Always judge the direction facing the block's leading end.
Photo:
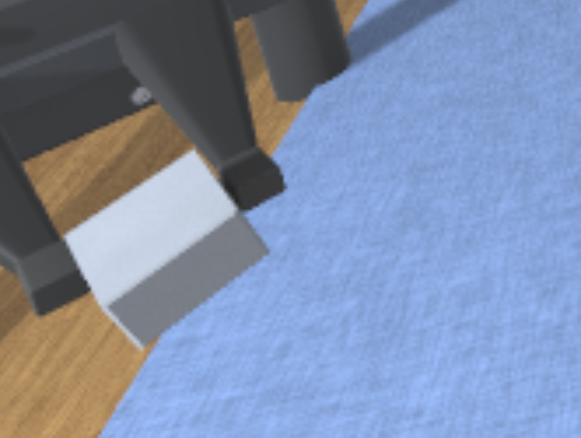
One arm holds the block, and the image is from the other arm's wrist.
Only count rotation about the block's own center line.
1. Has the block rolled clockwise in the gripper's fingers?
no
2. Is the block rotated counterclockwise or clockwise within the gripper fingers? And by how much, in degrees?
14 degrees counterclockwise
